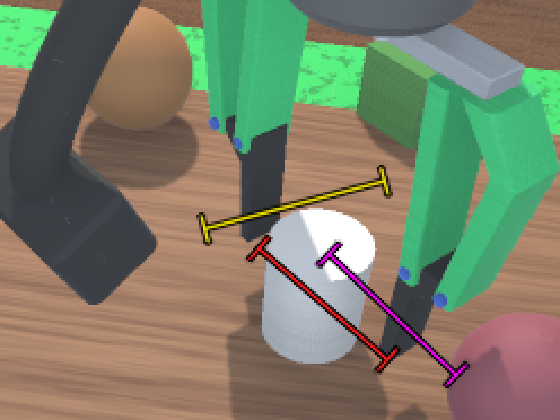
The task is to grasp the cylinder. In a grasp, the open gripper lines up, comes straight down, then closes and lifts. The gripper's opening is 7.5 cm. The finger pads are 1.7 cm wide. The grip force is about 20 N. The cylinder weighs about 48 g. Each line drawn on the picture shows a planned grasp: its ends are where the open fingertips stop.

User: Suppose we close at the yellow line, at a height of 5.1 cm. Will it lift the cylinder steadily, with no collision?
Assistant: No.
